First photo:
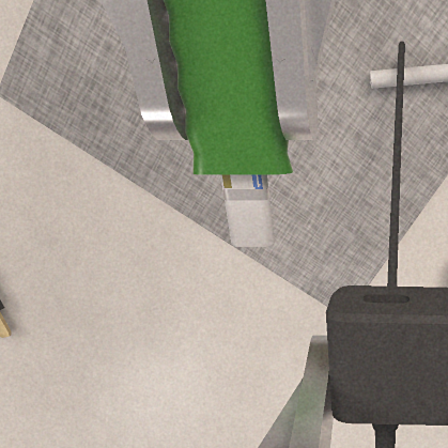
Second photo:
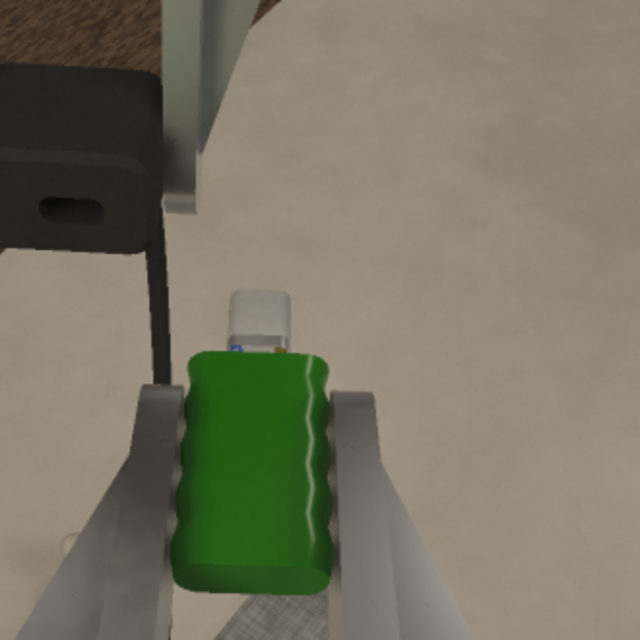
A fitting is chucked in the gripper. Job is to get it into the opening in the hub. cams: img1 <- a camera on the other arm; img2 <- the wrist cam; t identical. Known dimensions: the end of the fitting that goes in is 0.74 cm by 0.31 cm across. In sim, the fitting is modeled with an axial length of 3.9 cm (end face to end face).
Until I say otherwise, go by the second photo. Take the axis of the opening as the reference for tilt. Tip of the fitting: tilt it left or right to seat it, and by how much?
Right by 2°
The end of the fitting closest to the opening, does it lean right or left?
It leans left.
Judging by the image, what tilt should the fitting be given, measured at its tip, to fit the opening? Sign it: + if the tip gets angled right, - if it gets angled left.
2°
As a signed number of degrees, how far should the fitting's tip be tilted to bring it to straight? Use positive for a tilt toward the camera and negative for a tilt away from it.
-2°
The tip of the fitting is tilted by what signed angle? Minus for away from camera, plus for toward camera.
+2°
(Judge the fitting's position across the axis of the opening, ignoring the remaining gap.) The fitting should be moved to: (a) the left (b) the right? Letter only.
a
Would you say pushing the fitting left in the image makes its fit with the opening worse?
No
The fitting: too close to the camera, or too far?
Too far
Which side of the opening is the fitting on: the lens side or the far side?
the far side
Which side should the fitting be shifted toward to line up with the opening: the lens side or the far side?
the lens side
